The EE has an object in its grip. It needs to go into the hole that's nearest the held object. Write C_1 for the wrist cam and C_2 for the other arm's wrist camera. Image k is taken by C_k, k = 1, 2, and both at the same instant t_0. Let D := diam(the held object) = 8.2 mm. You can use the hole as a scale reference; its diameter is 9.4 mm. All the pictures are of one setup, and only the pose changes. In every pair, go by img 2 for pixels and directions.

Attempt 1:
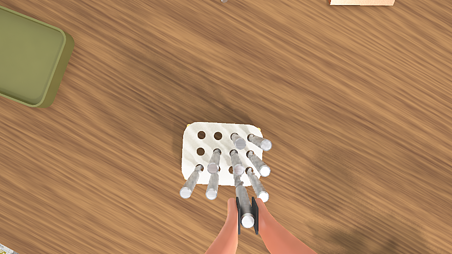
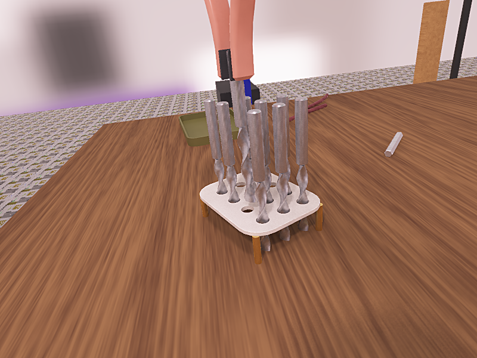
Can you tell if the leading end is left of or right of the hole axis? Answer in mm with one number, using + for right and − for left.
+2.6
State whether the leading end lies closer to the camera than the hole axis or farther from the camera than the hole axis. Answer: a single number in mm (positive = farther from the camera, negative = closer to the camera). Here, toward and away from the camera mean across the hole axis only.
-2.3
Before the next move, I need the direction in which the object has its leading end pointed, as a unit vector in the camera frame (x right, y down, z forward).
[0.12, 0.89, 0.44]
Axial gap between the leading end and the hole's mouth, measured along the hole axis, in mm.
8.0 mm

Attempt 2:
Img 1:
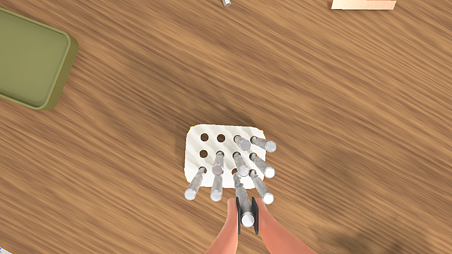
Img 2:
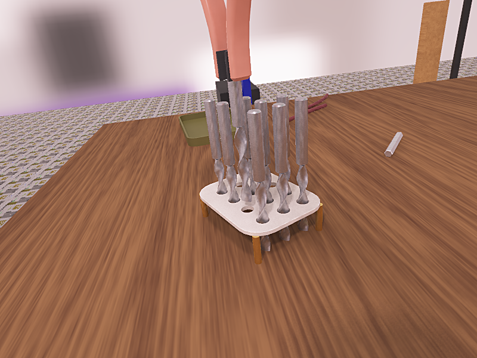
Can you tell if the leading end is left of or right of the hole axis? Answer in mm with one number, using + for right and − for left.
0.0
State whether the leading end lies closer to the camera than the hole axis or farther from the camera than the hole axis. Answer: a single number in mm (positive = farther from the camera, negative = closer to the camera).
0.0
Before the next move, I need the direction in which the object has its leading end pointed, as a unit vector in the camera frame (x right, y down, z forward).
[0.10, 0.90, 0.43]
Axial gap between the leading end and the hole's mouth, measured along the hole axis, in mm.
7.4 mm

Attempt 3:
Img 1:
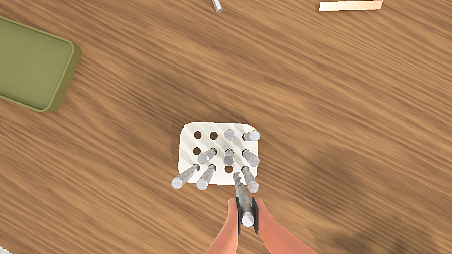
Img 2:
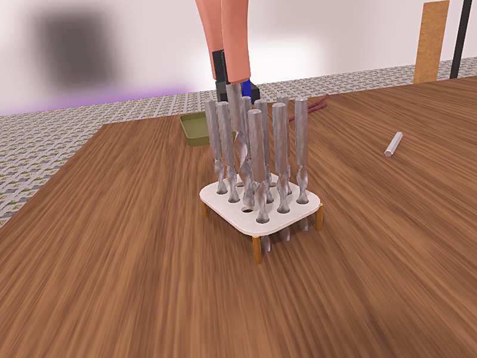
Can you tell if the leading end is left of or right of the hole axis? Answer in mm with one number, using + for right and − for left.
+1.5
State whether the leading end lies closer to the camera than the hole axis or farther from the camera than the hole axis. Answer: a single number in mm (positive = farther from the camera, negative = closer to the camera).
-8.8
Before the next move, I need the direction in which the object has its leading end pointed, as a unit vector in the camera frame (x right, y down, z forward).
[0.13, 0.87, 0.48]
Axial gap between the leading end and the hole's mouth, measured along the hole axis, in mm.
8.7 mm

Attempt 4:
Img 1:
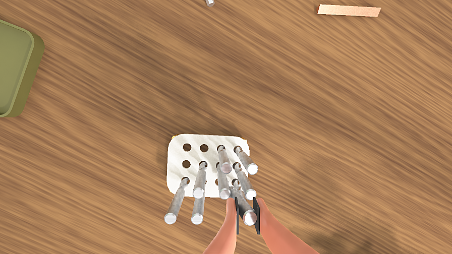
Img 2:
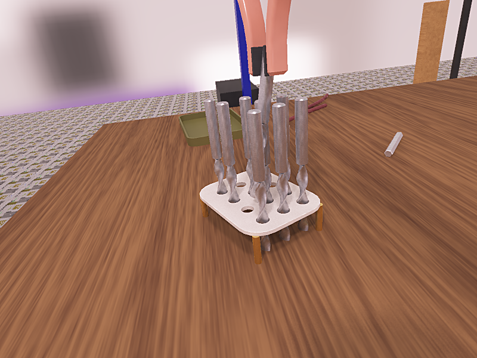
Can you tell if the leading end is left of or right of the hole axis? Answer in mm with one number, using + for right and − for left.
+6.2
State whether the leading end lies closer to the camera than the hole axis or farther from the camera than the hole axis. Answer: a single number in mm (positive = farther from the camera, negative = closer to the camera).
+1.9
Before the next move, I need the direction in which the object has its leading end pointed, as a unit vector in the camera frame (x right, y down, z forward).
[-0.06, 0.90, 0.44]
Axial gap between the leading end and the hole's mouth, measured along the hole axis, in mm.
8.5 mm

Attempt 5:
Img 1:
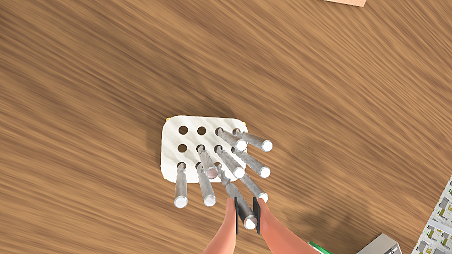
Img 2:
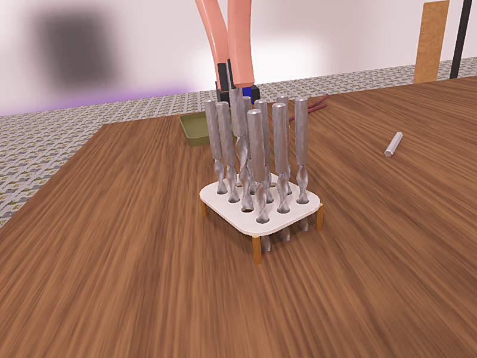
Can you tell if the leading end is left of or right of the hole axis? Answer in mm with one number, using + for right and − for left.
+0.1
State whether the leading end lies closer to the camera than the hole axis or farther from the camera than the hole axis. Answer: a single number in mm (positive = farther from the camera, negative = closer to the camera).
+0.3
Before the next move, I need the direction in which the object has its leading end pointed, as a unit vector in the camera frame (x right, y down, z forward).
[0.10, 0.90, 0.43]
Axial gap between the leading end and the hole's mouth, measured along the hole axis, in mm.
1.2 mm

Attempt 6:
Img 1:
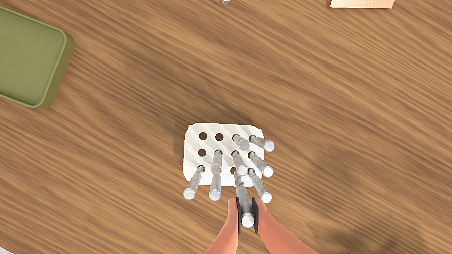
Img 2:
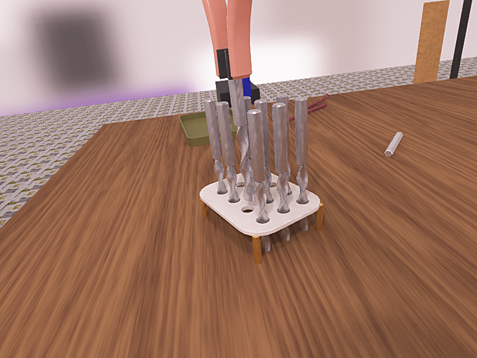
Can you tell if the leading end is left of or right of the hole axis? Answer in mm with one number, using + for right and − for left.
+2.2
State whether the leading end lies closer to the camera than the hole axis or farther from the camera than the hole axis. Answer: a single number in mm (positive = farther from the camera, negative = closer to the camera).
-1.5
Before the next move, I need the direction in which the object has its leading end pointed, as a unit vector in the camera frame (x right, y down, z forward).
[0.12, 0.90, 0.42]
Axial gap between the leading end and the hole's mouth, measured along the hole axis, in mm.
8.3 mm
